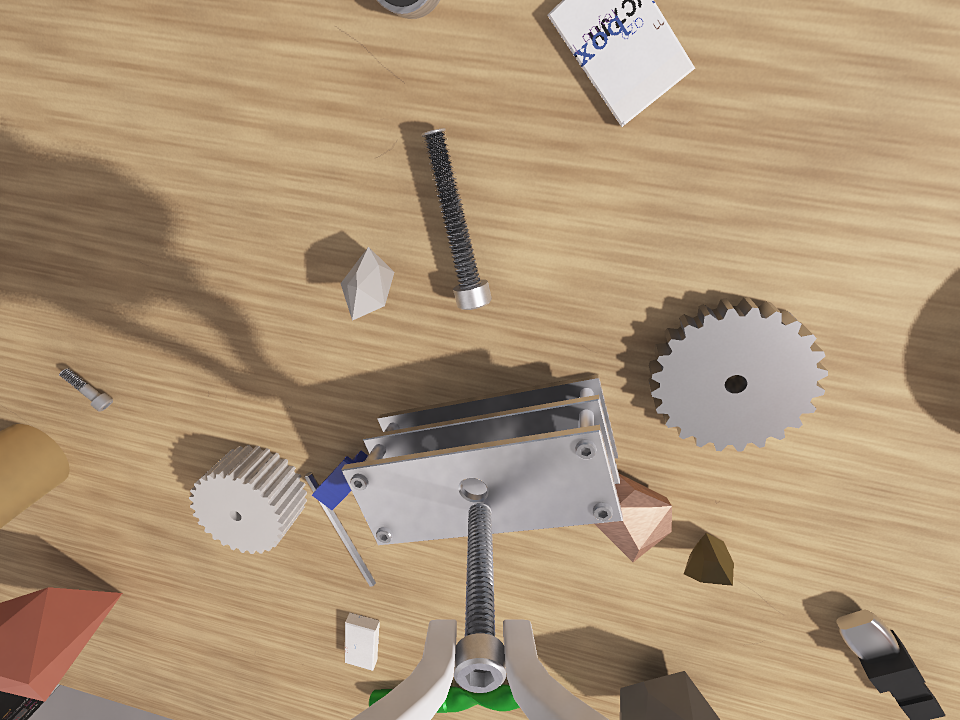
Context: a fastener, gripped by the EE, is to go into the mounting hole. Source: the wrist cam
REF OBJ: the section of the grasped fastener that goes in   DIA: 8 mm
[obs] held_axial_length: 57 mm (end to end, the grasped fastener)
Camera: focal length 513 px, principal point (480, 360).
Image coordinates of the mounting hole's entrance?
(473, 490)

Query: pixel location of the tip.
(480, 511)

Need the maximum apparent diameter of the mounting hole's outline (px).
27 px

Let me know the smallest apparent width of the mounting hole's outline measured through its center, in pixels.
21 px

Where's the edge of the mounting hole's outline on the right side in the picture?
(486, 494)

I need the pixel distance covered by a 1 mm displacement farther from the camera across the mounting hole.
2.3

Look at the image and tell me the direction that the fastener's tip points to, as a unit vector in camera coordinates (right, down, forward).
[0.00, -0.42, 0.91]

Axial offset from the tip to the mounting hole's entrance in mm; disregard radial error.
3.4 mm

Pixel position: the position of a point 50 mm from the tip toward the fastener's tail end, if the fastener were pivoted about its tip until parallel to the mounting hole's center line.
(441, 647)

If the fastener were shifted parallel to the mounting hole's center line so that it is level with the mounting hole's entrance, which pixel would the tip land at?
(481, 504)

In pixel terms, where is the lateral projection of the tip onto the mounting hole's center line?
(471, 496)

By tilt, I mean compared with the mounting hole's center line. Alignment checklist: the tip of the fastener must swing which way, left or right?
right

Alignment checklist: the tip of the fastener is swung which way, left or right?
left

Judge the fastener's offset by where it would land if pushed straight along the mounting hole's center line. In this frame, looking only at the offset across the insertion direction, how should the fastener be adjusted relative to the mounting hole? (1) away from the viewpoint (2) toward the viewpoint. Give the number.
2

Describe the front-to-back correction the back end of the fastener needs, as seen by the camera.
Leaning away from the camera

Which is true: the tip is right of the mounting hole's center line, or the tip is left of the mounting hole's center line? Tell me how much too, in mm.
right, 4.2 mm

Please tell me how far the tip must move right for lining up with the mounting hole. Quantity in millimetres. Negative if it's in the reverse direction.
-4.2

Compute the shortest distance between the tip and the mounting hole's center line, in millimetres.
6.4 mm
